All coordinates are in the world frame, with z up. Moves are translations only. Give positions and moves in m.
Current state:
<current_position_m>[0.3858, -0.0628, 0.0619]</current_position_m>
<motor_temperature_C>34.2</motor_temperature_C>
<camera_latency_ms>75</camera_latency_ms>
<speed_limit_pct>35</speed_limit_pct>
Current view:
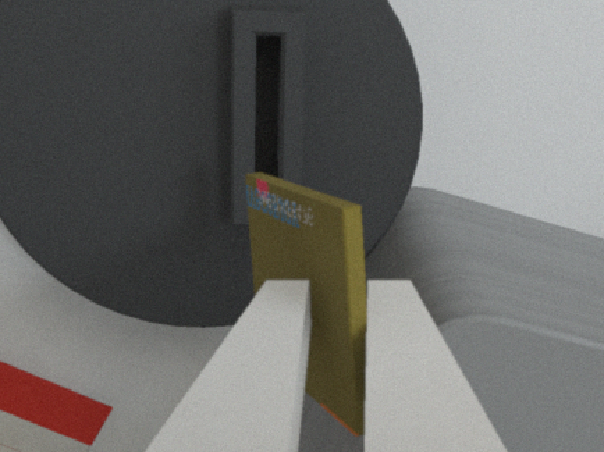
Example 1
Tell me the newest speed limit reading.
35%
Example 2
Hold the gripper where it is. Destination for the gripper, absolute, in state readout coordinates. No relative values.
[0.3858, -0.0628, 0.0619]
